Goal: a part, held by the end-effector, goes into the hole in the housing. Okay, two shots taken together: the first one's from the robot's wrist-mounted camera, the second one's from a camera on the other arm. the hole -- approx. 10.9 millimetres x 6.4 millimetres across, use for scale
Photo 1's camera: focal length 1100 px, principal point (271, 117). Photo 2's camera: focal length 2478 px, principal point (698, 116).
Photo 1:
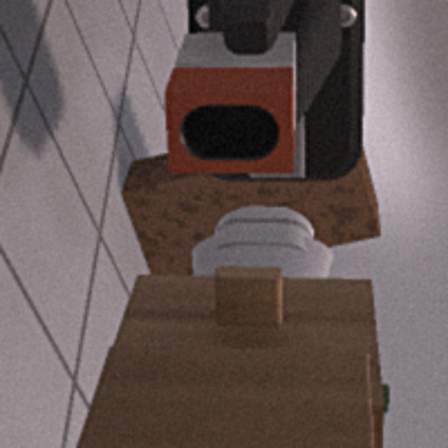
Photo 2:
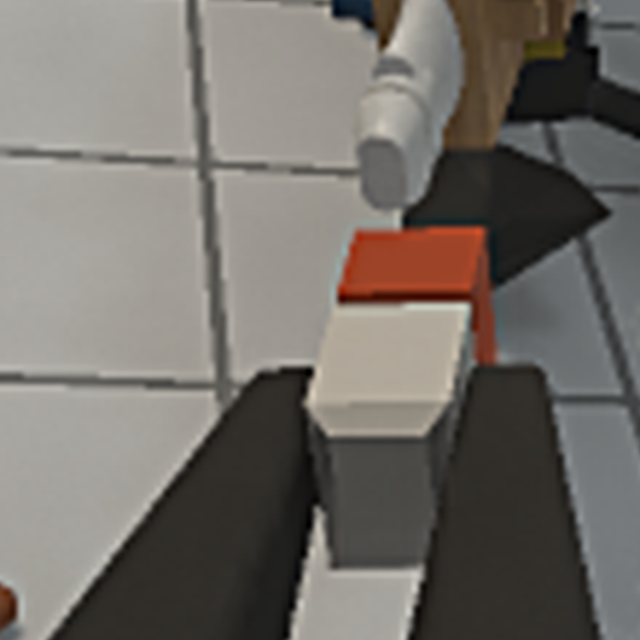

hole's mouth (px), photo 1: (229, 133)
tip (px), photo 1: (265, 223)
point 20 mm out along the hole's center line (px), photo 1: (214, 212)
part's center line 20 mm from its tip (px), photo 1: (255, 316)
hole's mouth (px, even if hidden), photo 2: (428, 308)
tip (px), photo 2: (382, 174)
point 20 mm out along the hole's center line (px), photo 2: (458, 176)
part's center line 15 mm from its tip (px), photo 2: (417, 86)
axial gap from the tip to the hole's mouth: 12.8 mm
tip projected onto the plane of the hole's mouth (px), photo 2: (358, 259)
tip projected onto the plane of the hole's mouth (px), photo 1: (270, 172)
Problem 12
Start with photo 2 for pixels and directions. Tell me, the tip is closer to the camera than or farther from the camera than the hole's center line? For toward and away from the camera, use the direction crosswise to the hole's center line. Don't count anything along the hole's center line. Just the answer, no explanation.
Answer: closer
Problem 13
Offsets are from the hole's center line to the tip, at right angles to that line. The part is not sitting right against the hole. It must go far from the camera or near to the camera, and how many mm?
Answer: Far from the camera, by 2.9 mm.
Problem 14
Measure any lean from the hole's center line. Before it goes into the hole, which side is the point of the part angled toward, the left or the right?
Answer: It's angled toward the left.
